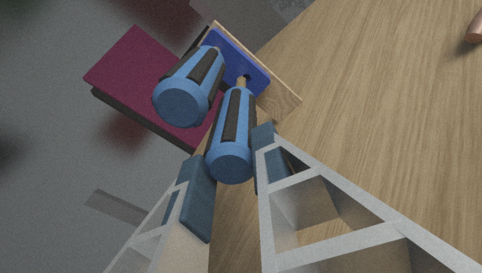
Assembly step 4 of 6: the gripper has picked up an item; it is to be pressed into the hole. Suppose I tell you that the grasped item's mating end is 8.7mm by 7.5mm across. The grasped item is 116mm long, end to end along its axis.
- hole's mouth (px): (246, 78)
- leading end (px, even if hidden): (241, 80)
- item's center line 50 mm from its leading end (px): (238, 104)
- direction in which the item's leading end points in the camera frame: [0.03, -0.56, 0.83]
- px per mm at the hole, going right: 1.1
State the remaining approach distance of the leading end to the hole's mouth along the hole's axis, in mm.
Unclear at this size: probably 0 to 8 mm. A closer look would settle it.
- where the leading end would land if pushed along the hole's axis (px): (241, 80)
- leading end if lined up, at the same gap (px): (246, 78)
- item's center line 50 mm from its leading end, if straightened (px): (238, 104)
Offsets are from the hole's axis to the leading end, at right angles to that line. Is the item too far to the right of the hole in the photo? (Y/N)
N
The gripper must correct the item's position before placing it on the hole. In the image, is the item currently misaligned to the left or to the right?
To the left
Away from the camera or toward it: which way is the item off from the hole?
away
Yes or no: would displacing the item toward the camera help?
Yes
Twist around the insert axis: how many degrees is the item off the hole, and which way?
21°, clockwise
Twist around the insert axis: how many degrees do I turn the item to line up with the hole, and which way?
21°, counterclockwise
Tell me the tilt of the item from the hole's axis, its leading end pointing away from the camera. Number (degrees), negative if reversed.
0
